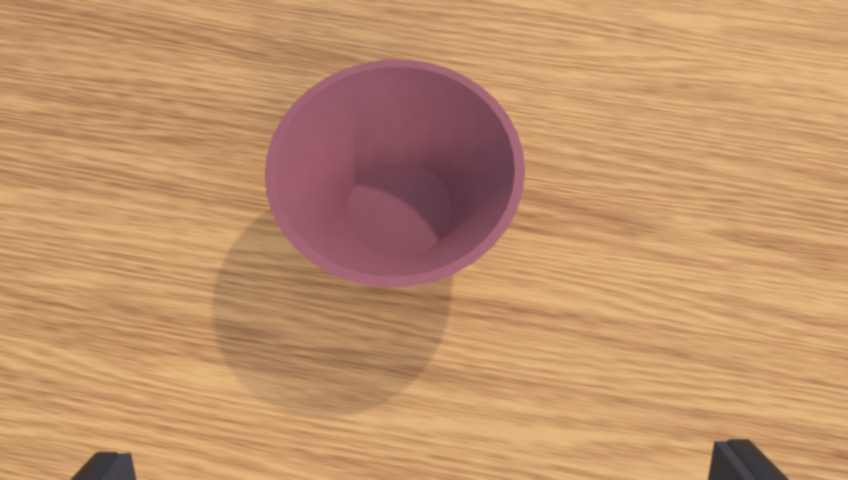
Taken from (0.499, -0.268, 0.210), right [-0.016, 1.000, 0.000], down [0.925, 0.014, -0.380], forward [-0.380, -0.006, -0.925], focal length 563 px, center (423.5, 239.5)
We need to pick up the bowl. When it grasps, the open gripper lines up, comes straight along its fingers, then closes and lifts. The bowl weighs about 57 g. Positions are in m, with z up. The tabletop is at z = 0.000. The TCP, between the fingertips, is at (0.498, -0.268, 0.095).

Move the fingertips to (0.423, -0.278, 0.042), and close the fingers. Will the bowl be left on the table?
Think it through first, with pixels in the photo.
Open fingertips: (230, 223) and (561, 217)
Their height above the table: 0.042 m
Way in: clear.
The fingers overlap it by 0.001 m from their tips.
They meet a corner or a slope.
That's too steep for friction to hold.
Answer: Yes.
